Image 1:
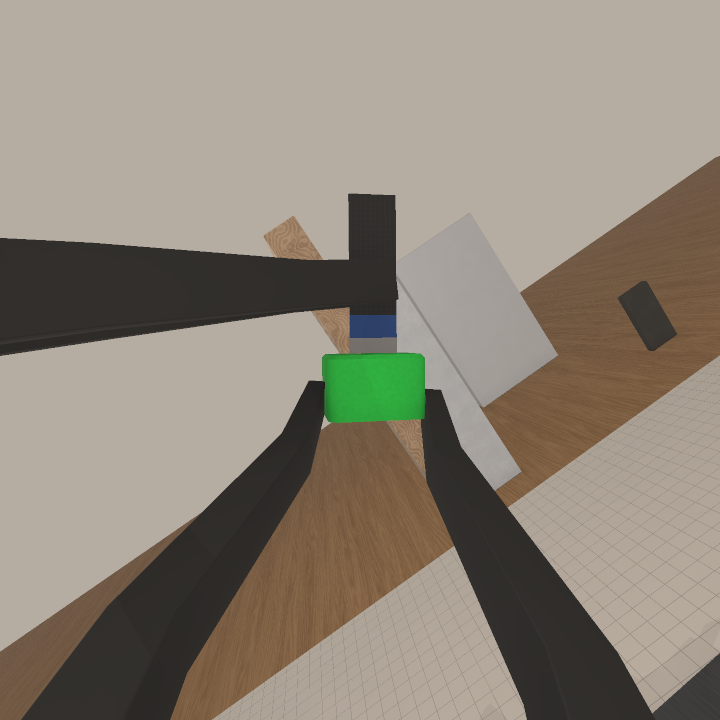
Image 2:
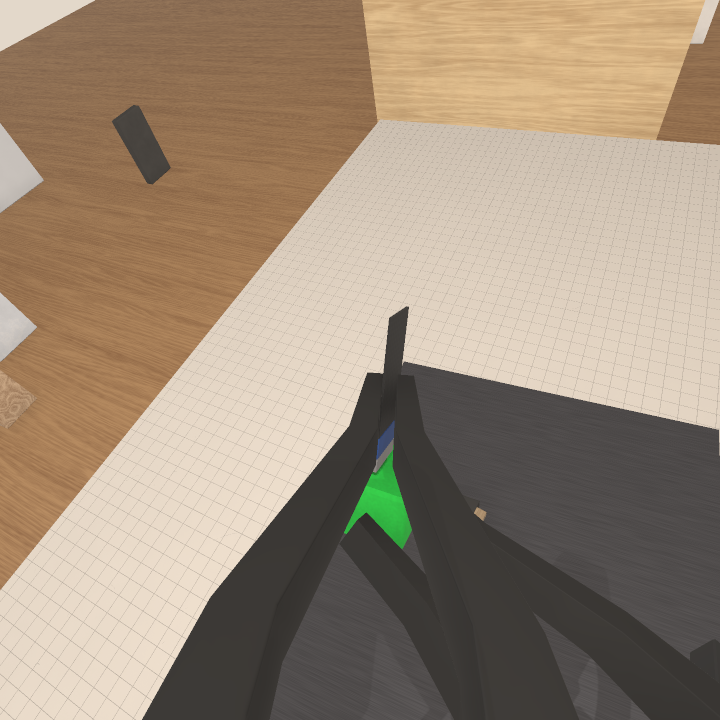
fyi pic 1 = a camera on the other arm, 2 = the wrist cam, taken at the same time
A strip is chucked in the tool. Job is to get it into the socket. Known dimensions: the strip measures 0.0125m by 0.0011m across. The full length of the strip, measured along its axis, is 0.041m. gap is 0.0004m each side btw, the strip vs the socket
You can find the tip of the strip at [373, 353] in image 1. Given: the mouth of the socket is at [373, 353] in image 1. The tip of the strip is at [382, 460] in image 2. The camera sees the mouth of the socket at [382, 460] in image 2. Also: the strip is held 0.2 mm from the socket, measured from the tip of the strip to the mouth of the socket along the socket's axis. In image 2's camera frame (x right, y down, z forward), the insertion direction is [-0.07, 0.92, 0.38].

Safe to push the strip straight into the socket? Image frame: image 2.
Yes. It's lined up and straight, so slide it straight in.
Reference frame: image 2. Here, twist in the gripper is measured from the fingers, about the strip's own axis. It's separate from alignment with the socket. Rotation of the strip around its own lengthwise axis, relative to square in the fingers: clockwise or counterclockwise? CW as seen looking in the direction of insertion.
clockwise
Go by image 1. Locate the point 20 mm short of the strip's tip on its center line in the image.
[372, 276]
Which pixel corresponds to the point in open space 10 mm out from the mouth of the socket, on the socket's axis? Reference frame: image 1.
[372, 315]
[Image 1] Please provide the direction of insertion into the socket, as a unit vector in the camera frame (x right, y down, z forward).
[0.02, 1.00, 0.04]
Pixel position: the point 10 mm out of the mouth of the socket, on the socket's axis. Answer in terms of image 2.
[386, 428]
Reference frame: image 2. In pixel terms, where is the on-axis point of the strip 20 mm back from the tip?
[390, 393]
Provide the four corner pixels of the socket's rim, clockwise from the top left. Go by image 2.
[388, 448], [394, 450], [376, 474], [370, 472]
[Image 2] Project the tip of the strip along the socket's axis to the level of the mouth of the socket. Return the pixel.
[382, 460]
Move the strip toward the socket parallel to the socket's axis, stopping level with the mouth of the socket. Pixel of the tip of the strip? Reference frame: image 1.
[373, 353]
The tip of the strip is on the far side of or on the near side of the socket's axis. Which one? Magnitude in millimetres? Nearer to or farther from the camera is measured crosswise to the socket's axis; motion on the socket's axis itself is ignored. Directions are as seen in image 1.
0.0 mm
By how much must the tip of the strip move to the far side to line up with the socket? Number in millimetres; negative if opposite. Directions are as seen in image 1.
0.0
